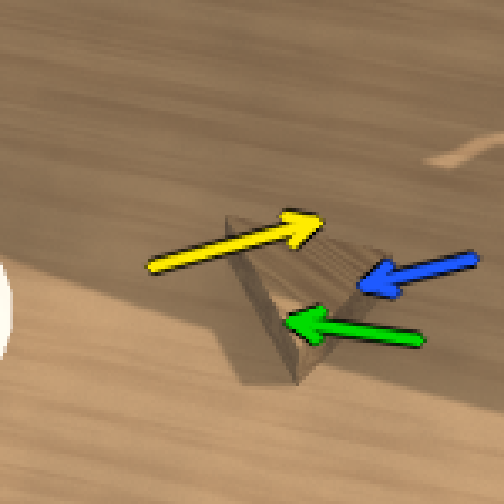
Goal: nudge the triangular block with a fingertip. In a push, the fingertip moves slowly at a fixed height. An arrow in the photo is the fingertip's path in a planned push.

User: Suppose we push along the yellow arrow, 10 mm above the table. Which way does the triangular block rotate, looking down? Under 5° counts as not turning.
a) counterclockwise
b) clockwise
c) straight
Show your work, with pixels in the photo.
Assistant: The push goes from (152, 266) to (315, 222).
In the photo, it goes mostly right.
The center of mass is at (304, 290).
The push's line passes above the center of mass.
Pushing right, above the center of mass, turns it clockwise.
Answer: b
